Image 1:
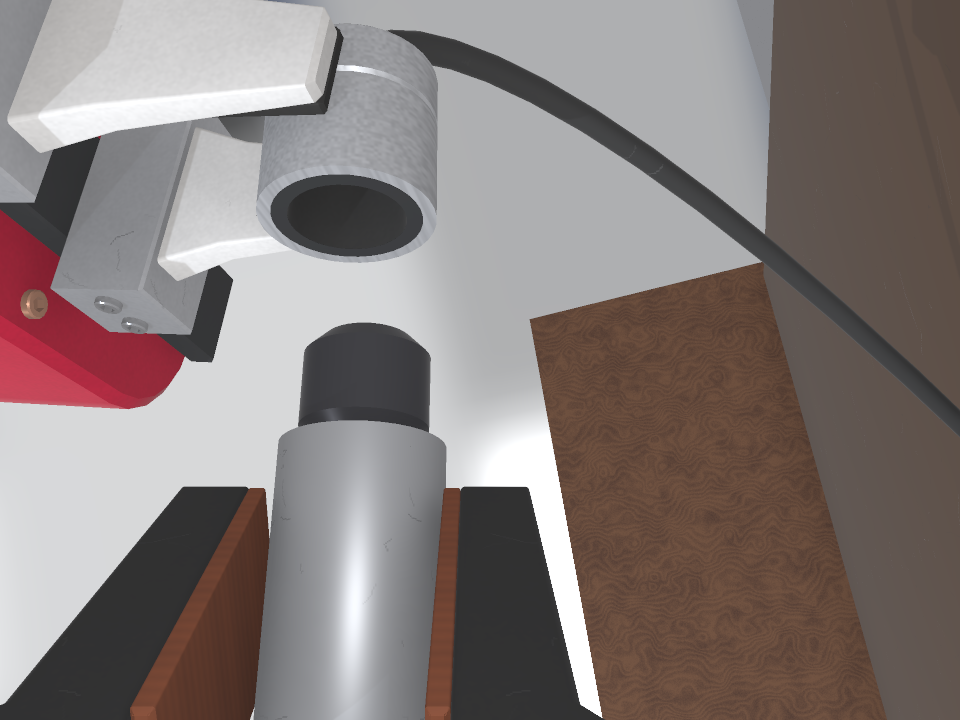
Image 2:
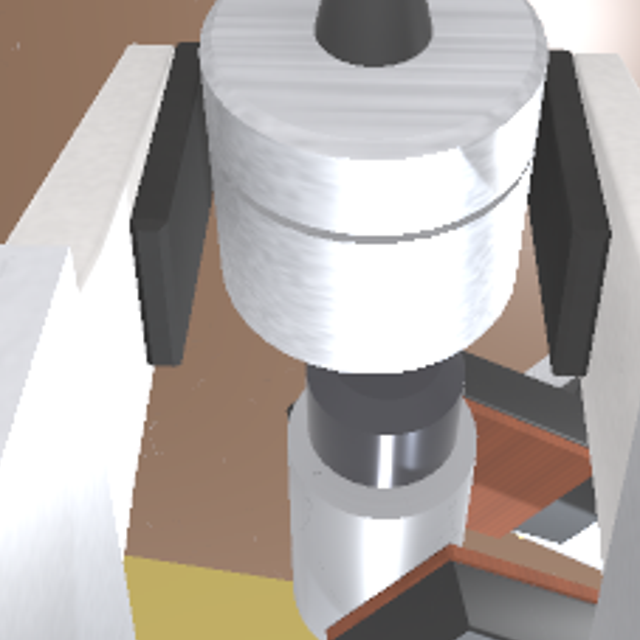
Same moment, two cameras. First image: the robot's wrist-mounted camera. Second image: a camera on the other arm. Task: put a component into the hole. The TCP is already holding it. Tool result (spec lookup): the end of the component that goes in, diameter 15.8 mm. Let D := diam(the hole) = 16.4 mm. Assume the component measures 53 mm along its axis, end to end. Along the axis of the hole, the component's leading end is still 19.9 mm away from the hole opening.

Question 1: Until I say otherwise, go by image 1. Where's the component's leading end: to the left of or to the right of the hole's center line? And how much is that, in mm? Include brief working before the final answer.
Leading end at (368, 341), hole at (347, 218)
Gap along the axis ≈ 19.9 mm
Pushed straight in, it lands at (374, 207)
Its miss has a component of 26.1 px to the right
Scale that way ≈ 7.42 px/mm
Offset = 26.1 / 7.42 = 3.5 mm
Final answer: Right, 3.5 mm
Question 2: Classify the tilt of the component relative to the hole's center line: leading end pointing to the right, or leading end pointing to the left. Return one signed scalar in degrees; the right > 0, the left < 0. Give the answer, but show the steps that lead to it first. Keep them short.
Leading end at (368, 341)
30 mm back along its center line: (356, 583)
If it were straight, that would be at (358, 582)
The difference has a component of 2.7 px to the left
At about 8.91 px/mm, that's 2.7 / 8.91 = 0.3 mm
Its back end leans asin(0.3 / 30) = 1° that way, so its leading end points to the right
Final answer: +1
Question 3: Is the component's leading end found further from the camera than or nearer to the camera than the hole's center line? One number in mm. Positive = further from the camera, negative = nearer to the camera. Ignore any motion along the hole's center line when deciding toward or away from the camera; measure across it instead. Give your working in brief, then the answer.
Image 1: leading end at (368, 341), hole at (347, 218)
Image 2: leading end at (386, 353), hole at (368, 253)
Let g be the gap along the axis, d the offset away from image 1's camera, and s the offset to the right in image 1
s ≈ 3.5 mm
In image 1 it looks 15.0 mm out along the axis: 0.85 g + 0.53 d - 0.01 s = 15.0
In image 2 it looks 1.9 mm across the axis (right is positive): -0.94 d - 0.34 s = 1.9
Solving: g = 19.7 mm, d = -3.3 mm
Final answer: -3.3
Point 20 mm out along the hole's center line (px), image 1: (340, 351)
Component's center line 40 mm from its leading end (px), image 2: (375, 556)
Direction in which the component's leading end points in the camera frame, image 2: [0.01, -0.72, -0.69]
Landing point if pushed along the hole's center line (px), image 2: (391, 214)
